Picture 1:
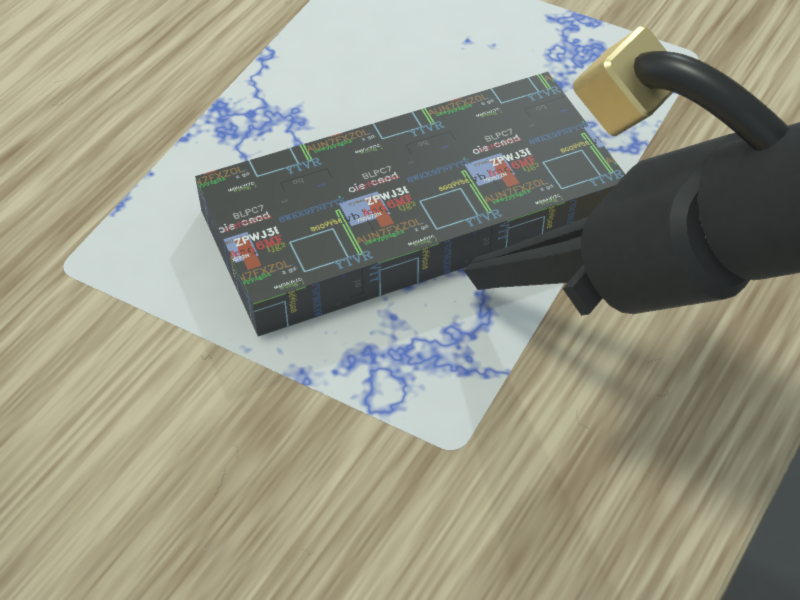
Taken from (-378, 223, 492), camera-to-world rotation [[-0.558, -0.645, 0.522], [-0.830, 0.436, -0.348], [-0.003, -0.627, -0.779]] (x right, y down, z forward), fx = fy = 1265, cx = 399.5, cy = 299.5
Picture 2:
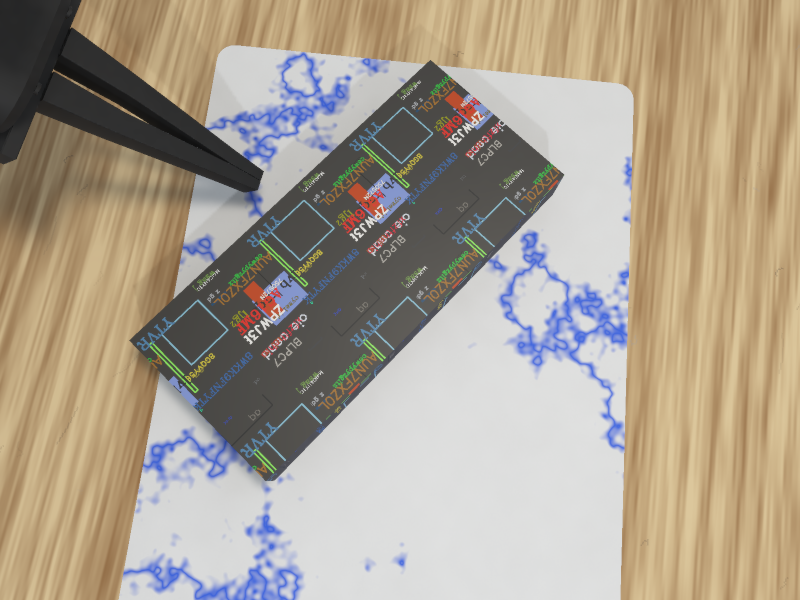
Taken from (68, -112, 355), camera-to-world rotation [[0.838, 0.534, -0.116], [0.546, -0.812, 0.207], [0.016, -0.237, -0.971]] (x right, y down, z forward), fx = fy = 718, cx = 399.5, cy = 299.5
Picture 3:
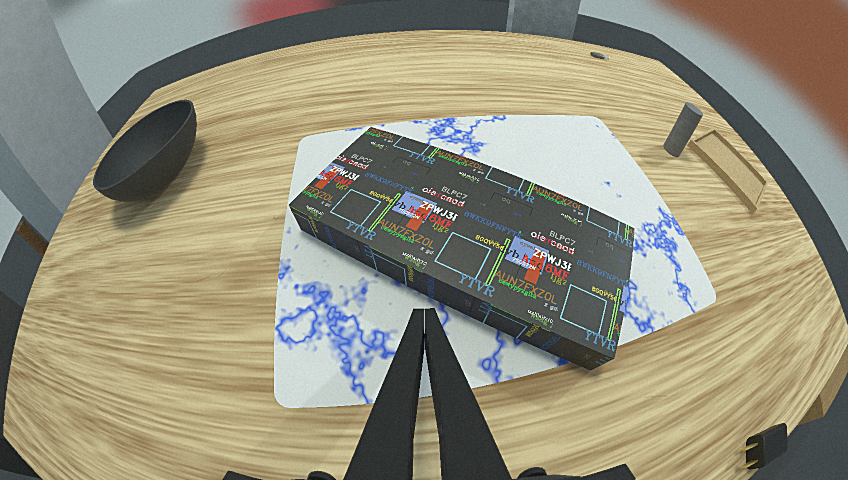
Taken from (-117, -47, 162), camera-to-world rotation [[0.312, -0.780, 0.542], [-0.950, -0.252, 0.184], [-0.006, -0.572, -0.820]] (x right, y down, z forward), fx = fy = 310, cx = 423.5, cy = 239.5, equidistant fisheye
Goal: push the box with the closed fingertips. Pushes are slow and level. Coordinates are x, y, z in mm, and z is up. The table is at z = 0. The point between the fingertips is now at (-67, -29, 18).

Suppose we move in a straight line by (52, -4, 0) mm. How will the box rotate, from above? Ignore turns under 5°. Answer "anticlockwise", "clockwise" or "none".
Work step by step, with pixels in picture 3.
The push goes from (424, 320) to (459, 239).
In picture 3, it goes mostly up.
The center of mass is at (467, 227). Projected to the push's height, it's at (467, 222).
The push's line passes through the center of mass.
Pushing up, through the center of mass, slides it with almost no turn.
Answer: none

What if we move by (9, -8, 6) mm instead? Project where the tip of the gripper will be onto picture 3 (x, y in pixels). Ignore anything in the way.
(445, 303)

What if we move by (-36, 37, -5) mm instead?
(330, 364)
